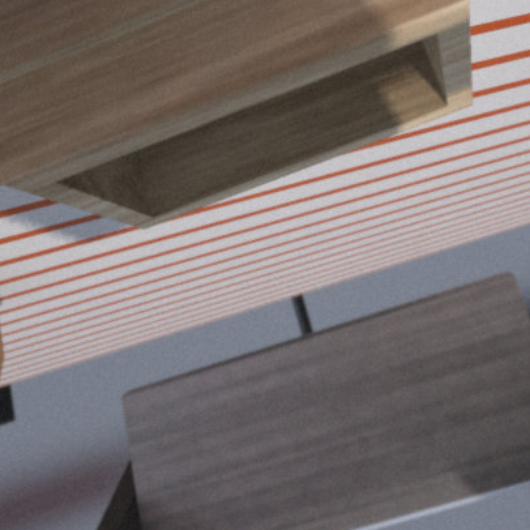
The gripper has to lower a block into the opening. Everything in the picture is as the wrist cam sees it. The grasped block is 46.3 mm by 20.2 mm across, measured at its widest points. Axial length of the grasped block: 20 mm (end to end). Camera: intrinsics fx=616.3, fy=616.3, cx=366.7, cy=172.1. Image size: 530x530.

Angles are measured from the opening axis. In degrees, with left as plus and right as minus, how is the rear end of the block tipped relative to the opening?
+2°

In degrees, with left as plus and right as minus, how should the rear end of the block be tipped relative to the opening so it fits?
-2°

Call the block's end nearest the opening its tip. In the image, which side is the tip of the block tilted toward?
Right
